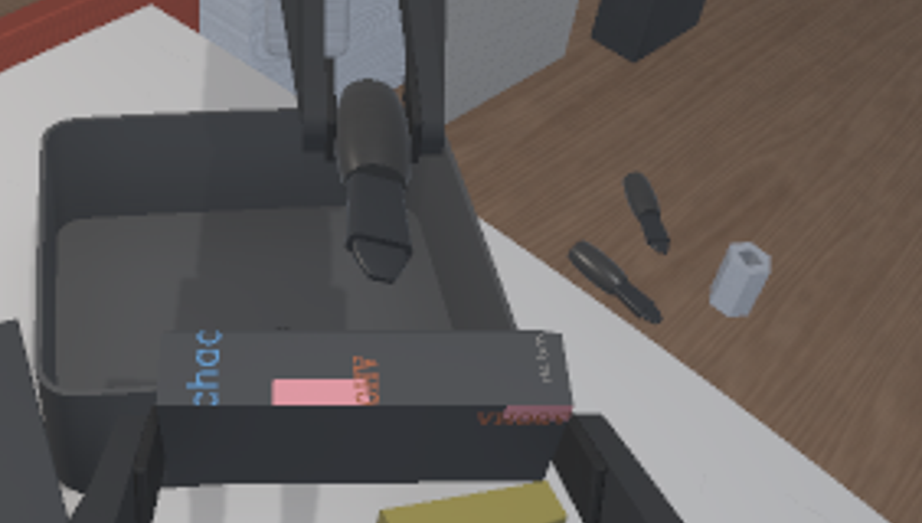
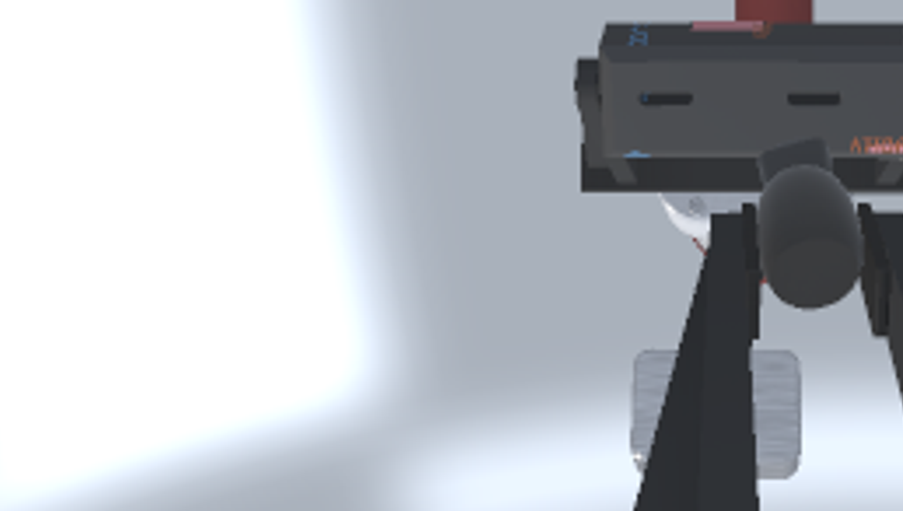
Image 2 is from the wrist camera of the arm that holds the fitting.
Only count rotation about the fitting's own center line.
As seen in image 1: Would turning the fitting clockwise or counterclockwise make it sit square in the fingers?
Counterclockwise
